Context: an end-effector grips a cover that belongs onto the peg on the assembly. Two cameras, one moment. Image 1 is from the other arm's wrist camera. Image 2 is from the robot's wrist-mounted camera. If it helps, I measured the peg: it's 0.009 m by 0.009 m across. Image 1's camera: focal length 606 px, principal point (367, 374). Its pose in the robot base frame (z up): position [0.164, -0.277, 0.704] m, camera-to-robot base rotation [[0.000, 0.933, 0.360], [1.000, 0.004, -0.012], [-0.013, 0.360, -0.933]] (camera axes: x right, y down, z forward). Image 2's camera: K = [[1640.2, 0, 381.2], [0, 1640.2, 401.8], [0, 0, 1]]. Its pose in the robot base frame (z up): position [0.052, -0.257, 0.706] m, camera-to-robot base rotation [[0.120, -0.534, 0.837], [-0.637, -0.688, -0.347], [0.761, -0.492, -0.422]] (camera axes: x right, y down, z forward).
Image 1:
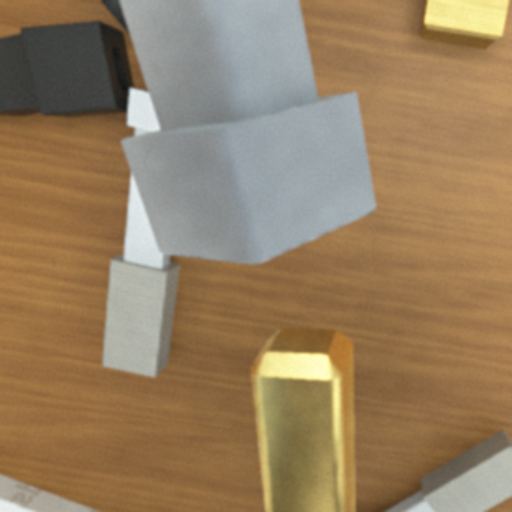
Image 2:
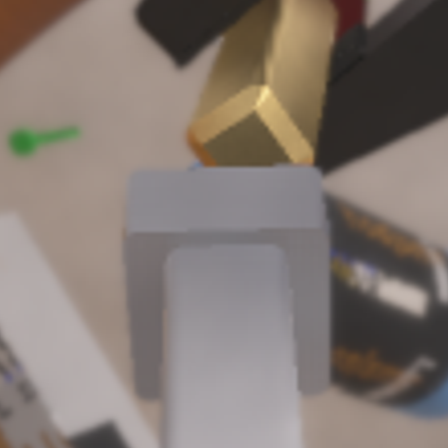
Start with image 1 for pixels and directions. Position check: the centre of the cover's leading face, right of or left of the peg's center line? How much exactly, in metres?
0.0026 m left

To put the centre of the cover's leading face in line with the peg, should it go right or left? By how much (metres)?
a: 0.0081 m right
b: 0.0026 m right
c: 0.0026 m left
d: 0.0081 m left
b

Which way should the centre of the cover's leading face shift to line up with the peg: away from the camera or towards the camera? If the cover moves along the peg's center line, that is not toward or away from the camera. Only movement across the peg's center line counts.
towards

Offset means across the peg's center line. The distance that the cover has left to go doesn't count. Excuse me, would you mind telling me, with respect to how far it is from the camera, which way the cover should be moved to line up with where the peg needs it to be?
Nearer the camera

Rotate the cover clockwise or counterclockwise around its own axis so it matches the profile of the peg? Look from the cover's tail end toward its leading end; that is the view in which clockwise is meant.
counterclockwise

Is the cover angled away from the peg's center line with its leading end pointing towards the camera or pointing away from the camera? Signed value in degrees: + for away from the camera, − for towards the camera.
-2.2

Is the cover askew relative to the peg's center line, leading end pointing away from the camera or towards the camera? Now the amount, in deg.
2.2° towards
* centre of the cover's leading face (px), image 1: (268, 231)
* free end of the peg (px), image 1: (303, 340)
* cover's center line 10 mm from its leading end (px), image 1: (239, 121)
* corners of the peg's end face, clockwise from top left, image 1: (280, 326), (338, 329), (328, 355), (265, 352)
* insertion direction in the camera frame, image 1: [0.00, 0.88, 0.48]
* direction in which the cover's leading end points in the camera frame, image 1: [0.18, 0.87, 0.46]
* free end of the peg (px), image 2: (248, 153)
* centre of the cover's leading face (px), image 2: (227, 249)
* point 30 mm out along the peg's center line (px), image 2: (210, 292)
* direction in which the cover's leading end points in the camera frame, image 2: [-0.09, -0.58, 0.81]
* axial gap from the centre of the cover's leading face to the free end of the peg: 0.0096 m
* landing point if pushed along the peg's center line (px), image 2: (238, 208)
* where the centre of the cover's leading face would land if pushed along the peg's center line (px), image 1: (275, 323)
